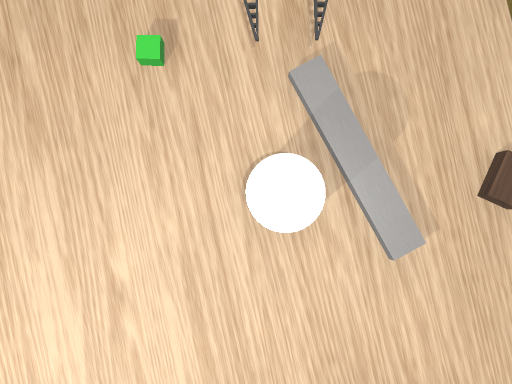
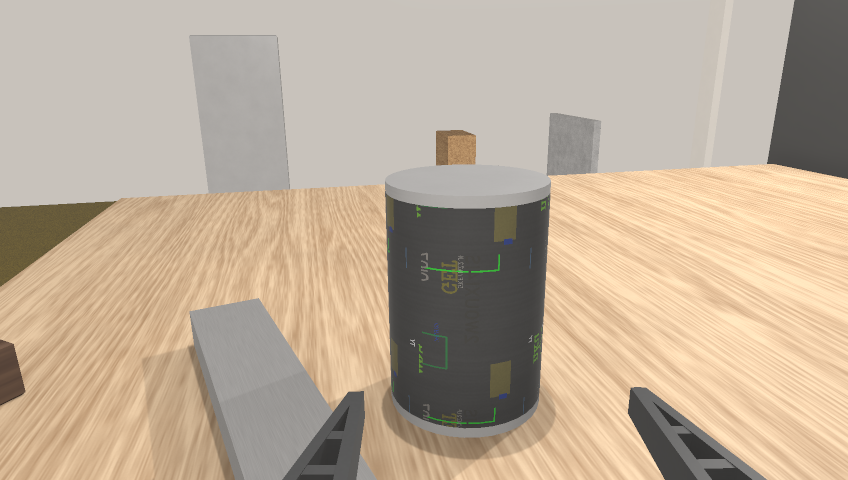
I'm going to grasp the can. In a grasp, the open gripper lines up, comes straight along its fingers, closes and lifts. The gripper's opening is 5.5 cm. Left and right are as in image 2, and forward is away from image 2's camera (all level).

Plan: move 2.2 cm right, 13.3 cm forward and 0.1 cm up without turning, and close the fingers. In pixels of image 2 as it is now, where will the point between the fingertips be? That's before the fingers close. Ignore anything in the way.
(509, 224)

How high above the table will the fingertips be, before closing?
9.2 cm

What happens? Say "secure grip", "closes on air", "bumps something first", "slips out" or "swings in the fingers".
bumps something first
